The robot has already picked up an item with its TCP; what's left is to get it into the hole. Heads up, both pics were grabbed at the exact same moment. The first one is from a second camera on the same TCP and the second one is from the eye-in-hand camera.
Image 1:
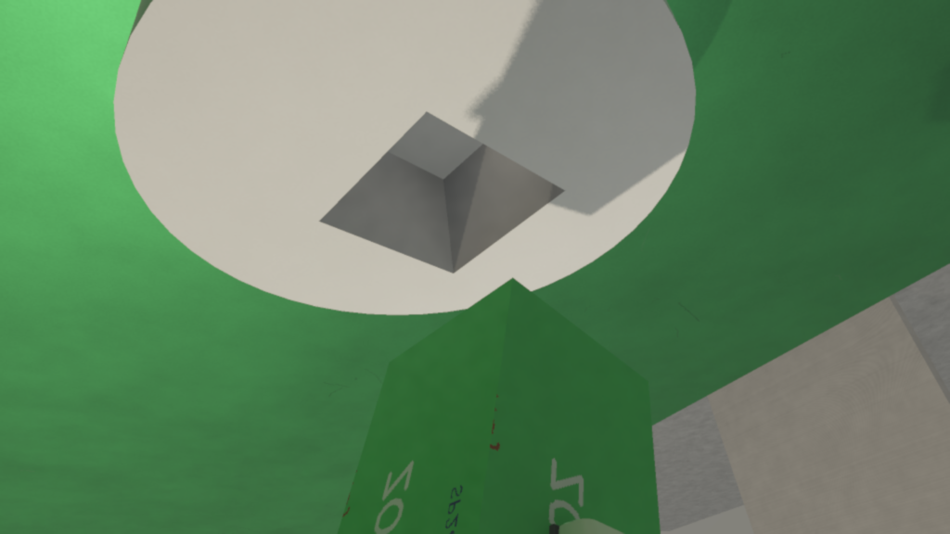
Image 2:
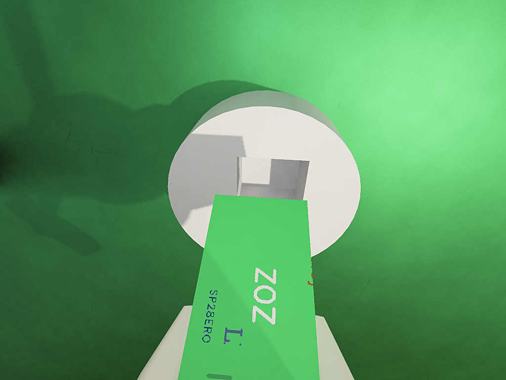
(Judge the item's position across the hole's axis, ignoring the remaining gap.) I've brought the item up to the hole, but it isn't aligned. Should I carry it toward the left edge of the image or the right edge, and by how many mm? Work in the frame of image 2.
The right edge, 5.8 mm
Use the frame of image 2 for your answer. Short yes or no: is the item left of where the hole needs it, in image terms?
Yes
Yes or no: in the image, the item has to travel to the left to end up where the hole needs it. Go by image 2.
No
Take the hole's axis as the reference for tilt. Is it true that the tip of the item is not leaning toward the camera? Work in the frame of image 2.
No
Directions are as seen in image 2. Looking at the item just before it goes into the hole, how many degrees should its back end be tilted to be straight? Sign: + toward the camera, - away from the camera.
+19°
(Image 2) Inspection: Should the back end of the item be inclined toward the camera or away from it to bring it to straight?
The back end should be inclined 19° toward the camera.
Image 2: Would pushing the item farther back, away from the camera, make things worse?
No
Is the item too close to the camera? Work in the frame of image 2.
Yes.
